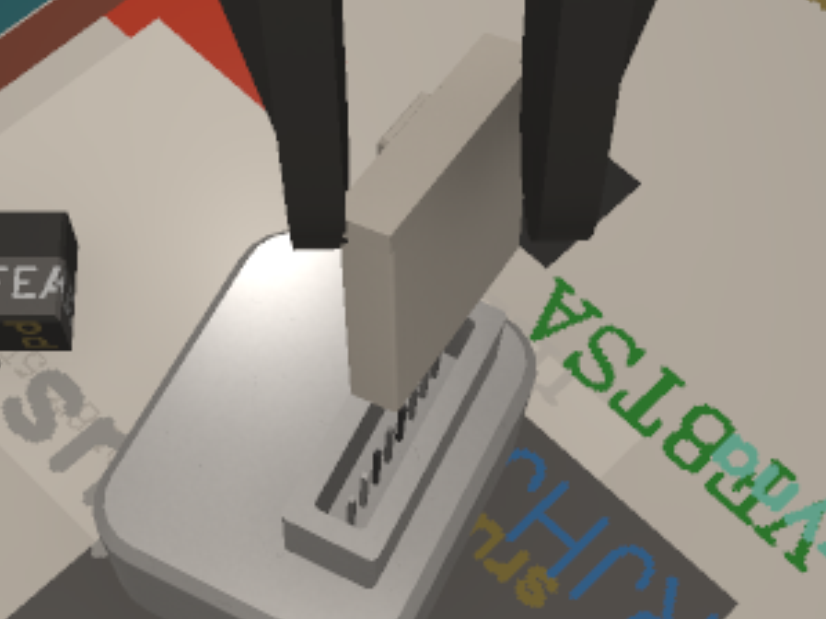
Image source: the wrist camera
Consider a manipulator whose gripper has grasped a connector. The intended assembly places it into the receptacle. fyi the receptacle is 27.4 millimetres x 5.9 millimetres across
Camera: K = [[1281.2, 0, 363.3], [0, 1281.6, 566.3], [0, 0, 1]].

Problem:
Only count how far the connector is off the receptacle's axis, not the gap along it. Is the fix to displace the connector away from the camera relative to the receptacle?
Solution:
No

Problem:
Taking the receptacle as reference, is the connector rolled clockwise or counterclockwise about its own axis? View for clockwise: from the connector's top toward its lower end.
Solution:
clockwise

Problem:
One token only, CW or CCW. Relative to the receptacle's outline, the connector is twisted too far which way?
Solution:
CW

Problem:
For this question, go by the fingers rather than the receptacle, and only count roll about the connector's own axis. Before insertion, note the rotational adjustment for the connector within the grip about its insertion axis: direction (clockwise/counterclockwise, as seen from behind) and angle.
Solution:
Counterclockwise, 31°

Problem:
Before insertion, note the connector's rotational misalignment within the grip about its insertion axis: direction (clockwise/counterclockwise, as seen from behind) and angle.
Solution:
Clockwise, 31°

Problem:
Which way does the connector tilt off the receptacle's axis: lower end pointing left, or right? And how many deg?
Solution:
6° right

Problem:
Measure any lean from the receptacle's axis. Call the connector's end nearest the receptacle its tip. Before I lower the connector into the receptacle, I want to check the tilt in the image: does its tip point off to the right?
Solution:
Yes

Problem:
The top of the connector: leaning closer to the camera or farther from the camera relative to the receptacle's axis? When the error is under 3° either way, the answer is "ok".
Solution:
farther

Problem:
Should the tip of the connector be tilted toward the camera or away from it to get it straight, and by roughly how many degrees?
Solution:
Away from the camera, 14°

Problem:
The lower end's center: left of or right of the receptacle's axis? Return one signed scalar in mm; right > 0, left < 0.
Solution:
3

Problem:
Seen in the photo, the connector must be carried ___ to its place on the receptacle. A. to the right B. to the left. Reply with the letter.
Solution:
B
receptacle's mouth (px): [397, 411]
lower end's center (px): [438, 318]
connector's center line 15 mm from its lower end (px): [439, 203]
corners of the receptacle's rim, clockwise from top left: [429, 299], [477, 322], [363, 531], [312, 506]
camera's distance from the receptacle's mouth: 13.6 cm
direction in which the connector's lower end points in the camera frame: [0.04, 0.56, 0.83]
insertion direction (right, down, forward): [-0.03, 0.34, 0.94]
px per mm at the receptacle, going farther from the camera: 8.5
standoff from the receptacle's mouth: 5 mm
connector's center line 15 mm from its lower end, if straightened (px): [451, 233]
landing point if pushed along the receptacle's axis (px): [434, 344]
